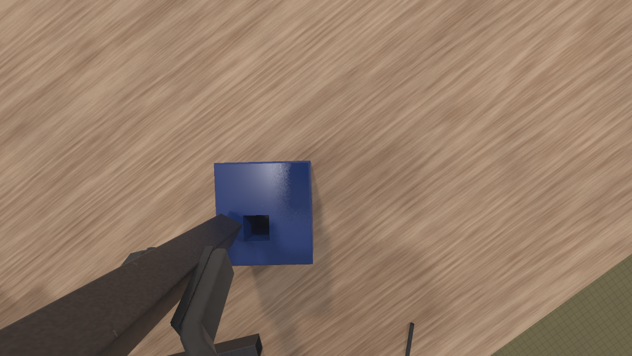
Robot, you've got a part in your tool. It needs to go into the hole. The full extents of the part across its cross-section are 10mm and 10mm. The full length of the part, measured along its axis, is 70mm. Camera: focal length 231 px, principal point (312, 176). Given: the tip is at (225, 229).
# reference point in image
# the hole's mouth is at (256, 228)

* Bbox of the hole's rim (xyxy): [242, 214, 269, 241]
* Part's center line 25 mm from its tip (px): (196, 252)
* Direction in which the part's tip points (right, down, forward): [-0.04, -0.03, 1.00]
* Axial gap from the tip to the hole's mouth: 8.2 mm
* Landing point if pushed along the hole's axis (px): (233, 224)
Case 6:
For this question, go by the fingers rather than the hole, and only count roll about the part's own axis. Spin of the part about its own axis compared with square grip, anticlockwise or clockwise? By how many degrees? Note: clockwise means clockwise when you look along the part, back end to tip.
29 deg clockwise
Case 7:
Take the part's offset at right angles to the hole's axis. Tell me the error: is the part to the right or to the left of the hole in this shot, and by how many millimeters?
To the left, 10.1 millimeters
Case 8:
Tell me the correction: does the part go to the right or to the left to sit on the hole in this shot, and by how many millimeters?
To the right, 10.1 millimeters
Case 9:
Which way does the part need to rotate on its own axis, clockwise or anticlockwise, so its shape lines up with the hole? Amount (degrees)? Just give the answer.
29 deg anticlockwise
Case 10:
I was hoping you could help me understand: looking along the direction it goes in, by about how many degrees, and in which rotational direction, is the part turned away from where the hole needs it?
29° clockwise
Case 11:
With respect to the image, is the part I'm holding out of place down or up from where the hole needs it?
up
